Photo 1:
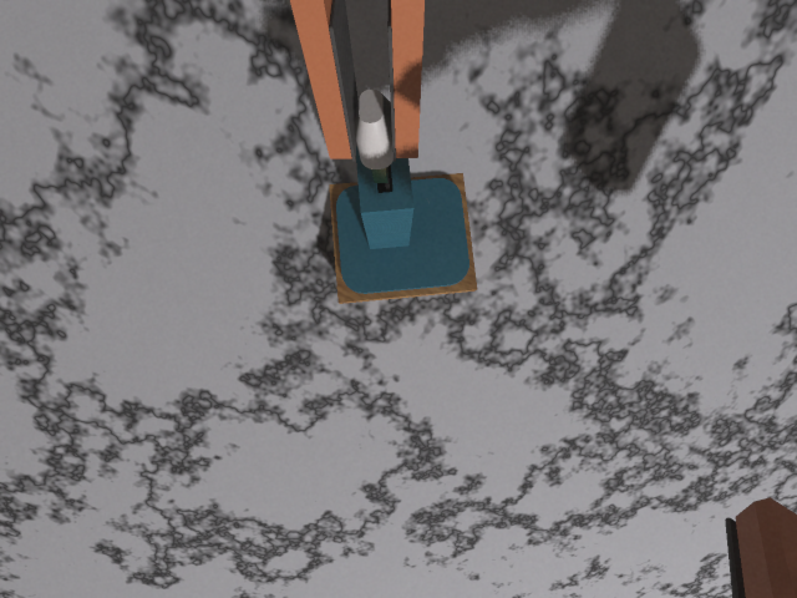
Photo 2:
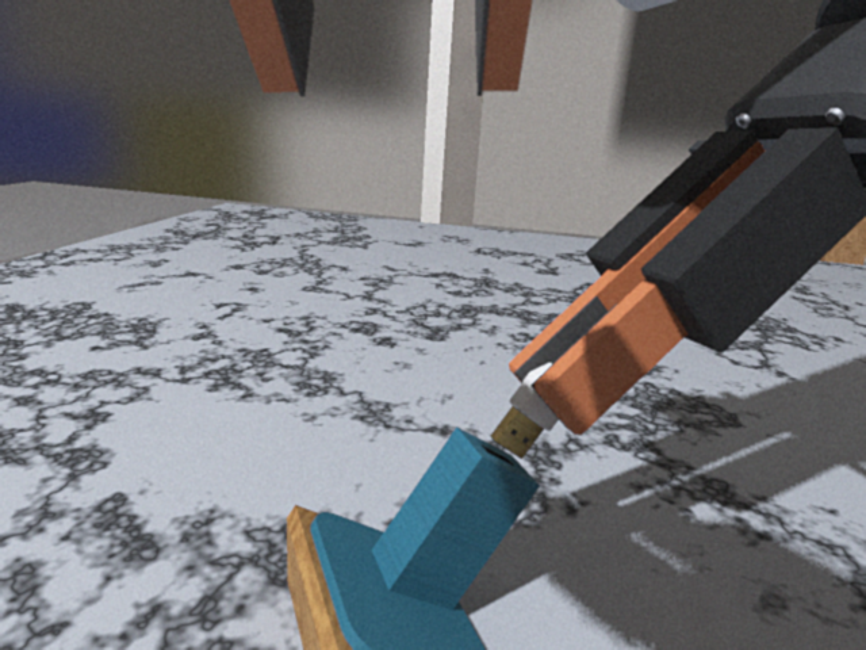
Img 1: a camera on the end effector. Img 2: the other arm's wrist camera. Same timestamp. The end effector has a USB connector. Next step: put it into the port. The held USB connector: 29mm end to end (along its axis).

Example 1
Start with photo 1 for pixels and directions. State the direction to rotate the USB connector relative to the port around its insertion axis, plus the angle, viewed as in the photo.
counterclockwise, 6°
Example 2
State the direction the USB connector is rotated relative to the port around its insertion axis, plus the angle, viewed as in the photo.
clockwise, 6°
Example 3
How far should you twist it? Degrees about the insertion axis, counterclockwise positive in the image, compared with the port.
+6
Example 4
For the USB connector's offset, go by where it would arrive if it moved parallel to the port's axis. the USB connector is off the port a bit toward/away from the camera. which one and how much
away, 1.2 mm
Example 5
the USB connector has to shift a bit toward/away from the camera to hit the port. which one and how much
toward, 1.2 mm
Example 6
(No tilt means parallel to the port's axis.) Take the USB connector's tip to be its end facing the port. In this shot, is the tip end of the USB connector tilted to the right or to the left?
It's tilted to the right.
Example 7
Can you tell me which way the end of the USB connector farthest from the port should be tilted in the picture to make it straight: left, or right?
Right
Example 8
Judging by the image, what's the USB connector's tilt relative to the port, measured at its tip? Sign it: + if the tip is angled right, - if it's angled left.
3°
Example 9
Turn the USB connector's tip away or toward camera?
away
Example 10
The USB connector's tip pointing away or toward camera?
toward
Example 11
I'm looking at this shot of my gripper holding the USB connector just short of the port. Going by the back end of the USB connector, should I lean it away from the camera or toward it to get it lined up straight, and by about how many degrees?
Toward the camera, 5°
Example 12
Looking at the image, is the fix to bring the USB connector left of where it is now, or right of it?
The fix is to bring it right.
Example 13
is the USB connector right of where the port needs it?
no
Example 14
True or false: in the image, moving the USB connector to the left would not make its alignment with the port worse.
False
